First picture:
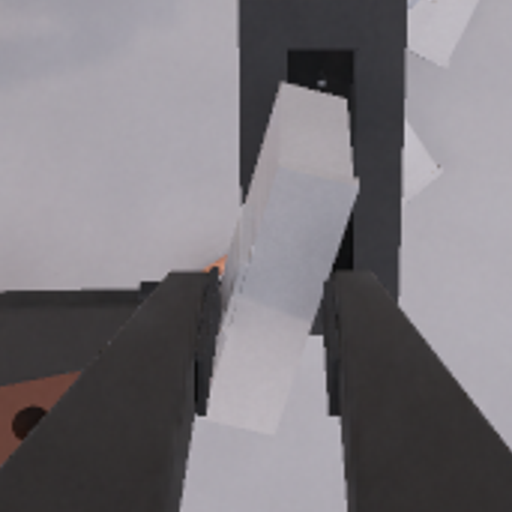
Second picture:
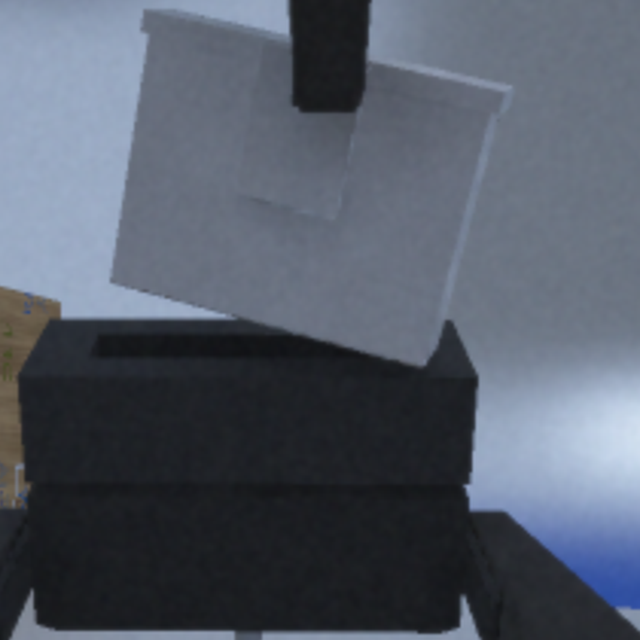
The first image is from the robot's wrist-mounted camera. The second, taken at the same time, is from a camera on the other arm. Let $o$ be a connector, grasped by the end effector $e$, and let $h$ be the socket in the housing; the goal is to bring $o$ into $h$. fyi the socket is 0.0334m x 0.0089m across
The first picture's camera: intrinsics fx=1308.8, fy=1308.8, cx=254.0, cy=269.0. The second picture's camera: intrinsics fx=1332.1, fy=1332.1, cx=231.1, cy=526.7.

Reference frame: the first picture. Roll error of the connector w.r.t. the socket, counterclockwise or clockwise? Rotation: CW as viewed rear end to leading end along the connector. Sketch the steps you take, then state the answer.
Across its leading end, its midline runs from (247, 195) to (310, 211)
Matched to the socket, that would run from (246, 203) to (311, 203)
So it's rolled about 16° clockwise
Answer: clockwise
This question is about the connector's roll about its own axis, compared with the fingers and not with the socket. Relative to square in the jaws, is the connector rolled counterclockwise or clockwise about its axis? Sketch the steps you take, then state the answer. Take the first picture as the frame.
Across its leading end, its midline runs from (247, 195) to (310, 211)
Square in the fingers, that would run from (246, 203) to (311, 203)
So it's rolled about 16° clockwise
Answer: clockwise
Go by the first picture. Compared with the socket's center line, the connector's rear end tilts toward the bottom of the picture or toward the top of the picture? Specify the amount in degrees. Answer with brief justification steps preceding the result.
Leading end at (278, 203)
20 mm back along its center line: (276, 280)
If it were straight, that would be at (277, 250)
The difference has a component of 31.6 px toward the bottom of the picture
At about 8.12 px/mm, that's 31.6 / 8.12 = 3.9 mm
Its rear end leans asin(3.9 / 20) = 11° that way, so its leading end points toward the top of the picture
Answer: 11° down
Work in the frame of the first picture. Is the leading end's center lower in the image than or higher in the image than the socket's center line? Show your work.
Leading end at (278, 203), socket at (321, 174)
Gap along the axis ≈ 4.7 mm
Pushed straight in, it lands at (279, 193)
Its miss has a component of 19.7 px toward the bottom of the picture
Scale that way ≈ 7.25 px/mm
Offset = 19.7 / 7.25 = 2.7 mm
Answer: lower
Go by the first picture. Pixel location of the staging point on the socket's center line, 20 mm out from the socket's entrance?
(325, 216)
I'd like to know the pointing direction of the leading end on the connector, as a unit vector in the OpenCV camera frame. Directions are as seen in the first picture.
[0.03, -0.50, 0.87]
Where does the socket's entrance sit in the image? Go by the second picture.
(248, 345)
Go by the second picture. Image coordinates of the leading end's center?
(273, 316)
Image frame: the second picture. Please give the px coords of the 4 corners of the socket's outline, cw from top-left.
(98, 334), (400, 334), (408, 358), (88, 357)
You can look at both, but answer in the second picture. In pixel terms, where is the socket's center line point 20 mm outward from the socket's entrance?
(248, 154)
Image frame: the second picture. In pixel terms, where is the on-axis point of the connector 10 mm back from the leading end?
(294, 220)
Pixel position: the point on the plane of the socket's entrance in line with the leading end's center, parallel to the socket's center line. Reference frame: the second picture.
(273, 361)
